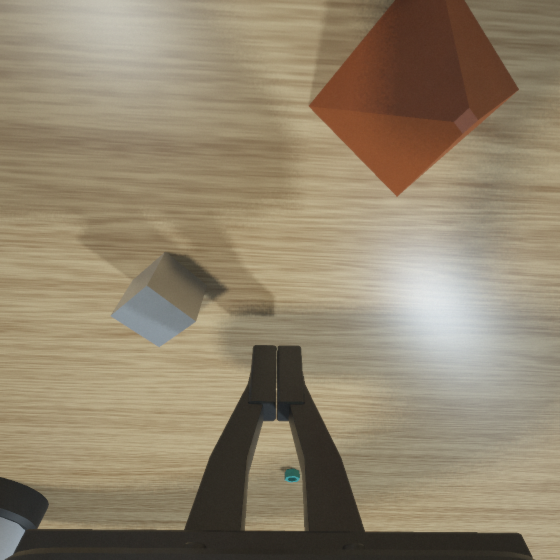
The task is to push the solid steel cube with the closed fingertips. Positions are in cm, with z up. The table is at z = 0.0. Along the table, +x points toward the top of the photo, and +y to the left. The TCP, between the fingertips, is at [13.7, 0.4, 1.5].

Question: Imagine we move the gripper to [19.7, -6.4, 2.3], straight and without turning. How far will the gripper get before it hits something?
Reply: All the way

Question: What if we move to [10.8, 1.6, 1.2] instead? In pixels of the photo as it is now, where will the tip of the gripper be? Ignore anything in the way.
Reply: [252, 389]

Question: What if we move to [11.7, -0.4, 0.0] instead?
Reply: [295, 358]

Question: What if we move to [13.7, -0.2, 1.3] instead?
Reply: [291, 351]
